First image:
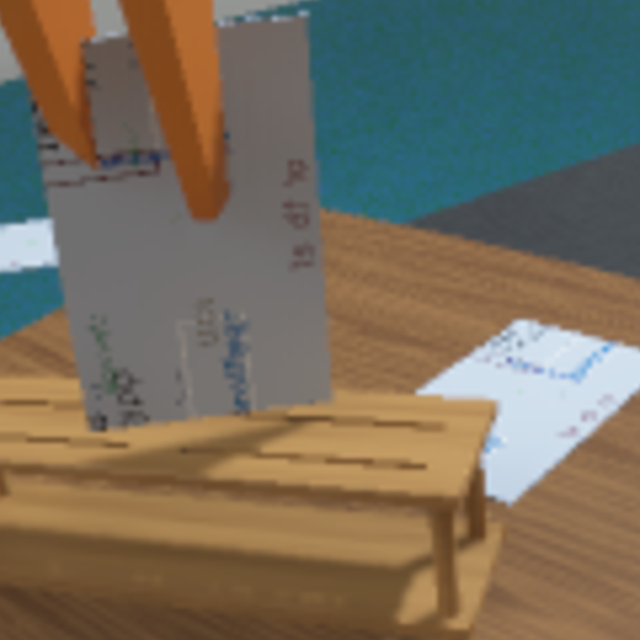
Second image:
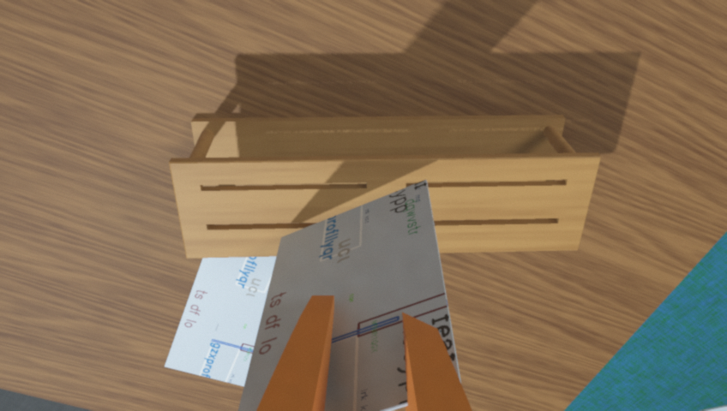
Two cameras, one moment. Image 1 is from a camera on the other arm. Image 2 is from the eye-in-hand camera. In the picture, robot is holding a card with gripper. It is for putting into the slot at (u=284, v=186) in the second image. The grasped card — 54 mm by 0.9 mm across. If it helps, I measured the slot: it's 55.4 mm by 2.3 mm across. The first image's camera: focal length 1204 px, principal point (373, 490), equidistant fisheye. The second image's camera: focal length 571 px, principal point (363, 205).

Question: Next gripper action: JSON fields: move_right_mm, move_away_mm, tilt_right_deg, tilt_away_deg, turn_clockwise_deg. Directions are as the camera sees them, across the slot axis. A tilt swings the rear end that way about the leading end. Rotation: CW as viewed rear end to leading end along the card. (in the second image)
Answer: {"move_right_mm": -22.9, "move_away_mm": -5.3, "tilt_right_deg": 4, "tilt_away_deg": 0, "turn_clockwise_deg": 26}
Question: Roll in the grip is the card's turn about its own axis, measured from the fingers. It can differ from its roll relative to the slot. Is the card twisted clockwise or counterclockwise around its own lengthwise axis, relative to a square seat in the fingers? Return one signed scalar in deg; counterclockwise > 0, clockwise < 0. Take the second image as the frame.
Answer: 25.9
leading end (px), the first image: (211, 416)
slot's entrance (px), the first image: (299, 457)
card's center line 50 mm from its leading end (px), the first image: (183, 203)
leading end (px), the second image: (351, 209)
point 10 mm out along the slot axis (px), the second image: (282, 201)
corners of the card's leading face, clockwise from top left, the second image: (284, 235), (422, 180), (423, 182), (285, 237)
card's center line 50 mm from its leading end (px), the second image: (345, 309)
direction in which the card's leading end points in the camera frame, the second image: [0.02, -0.51, 0.86]
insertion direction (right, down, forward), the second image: [-0.05, -0.51, 0.86]
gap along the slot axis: 4.6 mm
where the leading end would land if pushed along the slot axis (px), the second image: (351, 202)
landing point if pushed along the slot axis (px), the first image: (214, 434)
